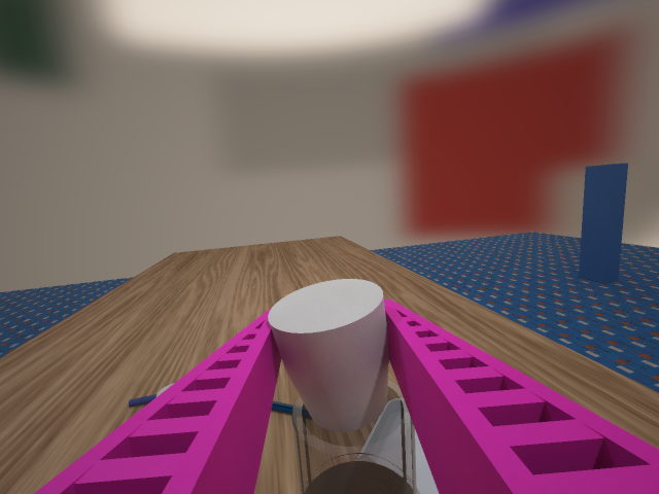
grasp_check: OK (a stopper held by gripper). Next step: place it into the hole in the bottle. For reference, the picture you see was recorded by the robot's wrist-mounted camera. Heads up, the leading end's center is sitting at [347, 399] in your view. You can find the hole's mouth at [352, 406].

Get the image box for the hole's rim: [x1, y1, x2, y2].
[301, 377, 403, 446]
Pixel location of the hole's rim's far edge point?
[349, 376]
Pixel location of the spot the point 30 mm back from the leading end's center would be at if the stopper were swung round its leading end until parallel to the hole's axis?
[341, 309]
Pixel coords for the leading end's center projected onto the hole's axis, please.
[351, 396]
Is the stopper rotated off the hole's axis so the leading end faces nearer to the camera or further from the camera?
further
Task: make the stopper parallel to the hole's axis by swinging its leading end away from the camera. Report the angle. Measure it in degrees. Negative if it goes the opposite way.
-4.4
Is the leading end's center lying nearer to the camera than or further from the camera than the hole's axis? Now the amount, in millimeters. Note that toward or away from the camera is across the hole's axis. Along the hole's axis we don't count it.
nearer, 1 mm
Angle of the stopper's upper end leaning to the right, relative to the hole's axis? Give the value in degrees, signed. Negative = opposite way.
-7.5
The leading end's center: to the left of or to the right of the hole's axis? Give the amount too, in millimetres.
left, 1 mm
